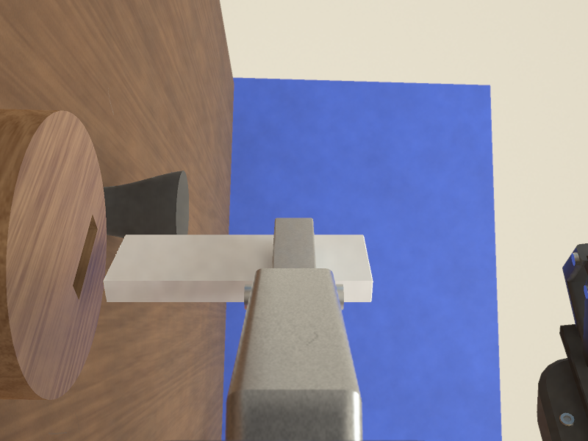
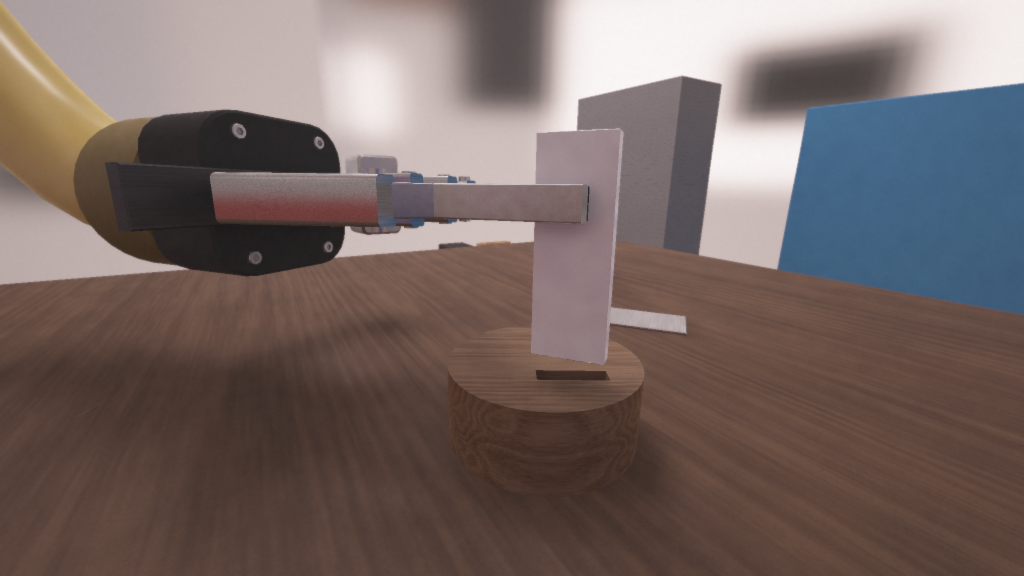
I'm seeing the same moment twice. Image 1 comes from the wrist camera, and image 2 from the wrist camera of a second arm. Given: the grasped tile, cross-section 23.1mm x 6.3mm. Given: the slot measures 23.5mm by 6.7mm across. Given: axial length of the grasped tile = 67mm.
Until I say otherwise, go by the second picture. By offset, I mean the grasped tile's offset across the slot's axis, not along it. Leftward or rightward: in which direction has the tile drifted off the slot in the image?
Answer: Leftward
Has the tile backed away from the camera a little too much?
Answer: No
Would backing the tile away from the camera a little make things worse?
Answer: No
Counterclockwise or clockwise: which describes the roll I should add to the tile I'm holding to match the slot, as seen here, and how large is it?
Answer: Counterclockwise, 22°.
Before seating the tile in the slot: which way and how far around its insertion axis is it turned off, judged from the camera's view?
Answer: clockwise 22°
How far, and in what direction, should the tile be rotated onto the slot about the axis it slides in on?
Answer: 22 degrees counterclockwise
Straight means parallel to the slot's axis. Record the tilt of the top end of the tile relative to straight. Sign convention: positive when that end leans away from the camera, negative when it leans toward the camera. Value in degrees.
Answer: 2°
